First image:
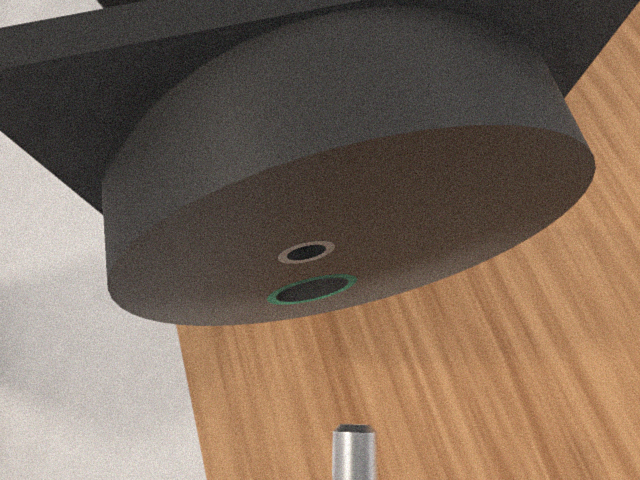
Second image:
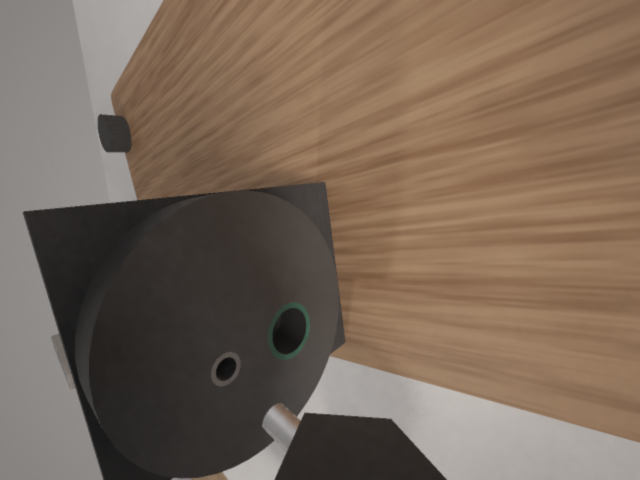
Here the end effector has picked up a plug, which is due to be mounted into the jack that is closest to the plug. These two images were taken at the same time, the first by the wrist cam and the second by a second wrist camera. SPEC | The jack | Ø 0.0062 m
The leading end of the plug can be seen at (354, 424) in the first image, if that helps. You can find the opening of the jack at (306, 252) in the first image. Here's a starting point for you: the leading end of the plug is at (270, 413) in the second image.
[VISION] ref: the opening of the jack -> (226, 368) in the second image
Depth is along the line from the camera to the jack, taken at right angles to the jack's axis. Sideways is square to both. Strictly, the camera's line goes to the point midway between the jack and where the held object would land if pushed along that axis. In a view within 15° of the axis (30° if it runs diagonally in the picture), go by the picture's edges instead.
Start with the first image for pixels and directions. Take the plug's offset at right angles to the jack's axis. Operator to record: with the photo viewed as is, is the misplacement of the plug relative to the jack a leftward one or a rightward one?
Rightward

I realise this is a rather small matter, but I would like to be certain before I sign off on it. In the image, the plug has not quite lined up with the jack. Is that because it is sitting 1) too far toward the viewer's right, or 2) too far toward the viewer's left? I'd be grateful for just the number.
1

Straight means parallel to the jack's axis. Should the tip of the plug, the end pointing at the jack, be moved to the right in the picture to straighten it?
No

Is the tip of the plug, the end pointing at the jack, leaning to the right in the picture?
Yes

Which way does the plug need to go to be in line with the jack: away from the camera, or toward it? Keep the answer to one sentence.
It needs to go away from the camera.

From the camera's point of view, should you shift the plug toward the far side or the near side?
The far side
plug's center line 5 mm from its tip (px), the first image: (355, 469)
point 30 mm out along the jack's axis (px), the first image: (356, 466)
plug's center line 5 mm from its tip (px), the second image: (287, 429)
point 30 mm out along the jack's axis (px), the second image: (303, 415)
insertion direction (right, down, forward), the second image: [-0.74, -0.01, 0.67]
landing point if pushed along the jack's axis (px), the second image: (211, 374)
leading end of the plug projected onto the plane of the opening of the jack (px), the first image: (311, 241)

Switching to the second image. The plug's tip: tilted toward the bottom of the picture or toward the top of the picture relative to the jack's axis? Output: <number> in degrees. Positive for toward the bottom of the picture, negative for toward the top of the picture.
-9

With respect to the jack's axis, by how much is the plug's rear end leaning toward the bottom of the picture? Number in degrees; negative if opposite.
9

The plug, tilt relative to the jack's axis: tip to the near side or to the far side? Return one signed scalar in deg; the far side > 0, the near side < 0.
-11

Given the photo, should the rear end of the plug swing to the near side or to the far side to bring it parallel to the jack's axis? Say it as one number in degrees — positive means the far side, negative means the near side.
-11
